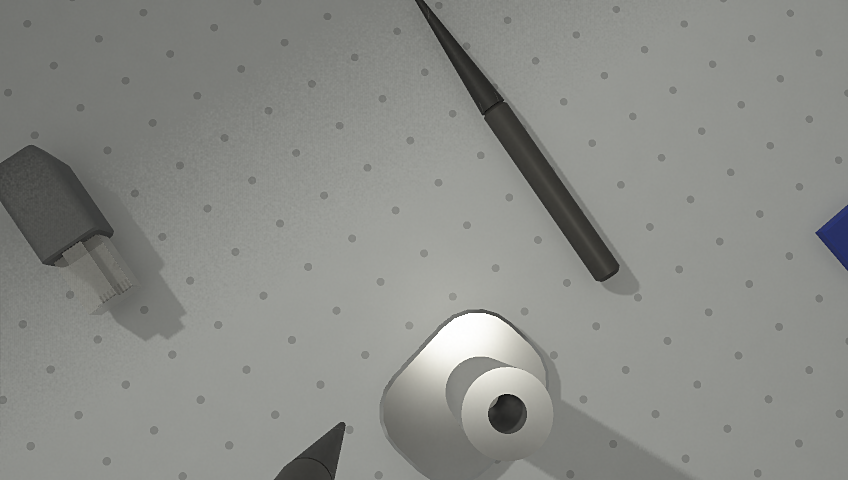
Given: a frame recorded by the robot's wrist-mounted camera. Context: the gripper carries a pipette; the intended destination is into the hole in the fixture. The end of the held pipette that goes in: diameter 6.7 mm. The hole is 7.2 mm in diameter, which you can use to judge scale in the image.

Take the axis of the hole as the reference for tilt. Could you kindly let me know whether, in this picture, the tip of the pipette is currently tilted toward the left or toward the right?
The tip is tilted toward the right.
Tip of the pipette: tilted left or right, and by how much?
Right by 3°
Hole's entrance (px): [507, 413]
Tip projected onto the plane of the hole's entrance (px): [344, 420]
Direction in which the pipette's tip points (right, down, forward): [0.01, 0.05, 1.00]
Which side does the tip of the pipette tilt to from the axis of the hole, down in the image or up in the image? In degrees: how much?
3° up
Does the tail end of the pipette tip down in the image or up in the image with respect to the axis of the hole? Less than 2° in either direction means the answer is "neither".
Down
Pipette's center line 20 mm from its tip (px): [324, 453]
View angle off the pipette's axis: 13°
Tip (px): [341, 425]
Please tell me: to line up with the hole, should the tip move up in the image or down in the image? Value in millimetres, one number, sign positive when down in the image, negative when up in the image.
-1.0
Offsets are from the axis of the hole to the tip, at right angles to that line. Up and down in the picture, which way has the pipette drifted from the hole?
Down
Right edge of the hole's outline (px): [527, 413]
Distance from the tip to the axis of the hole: 29.7 mm
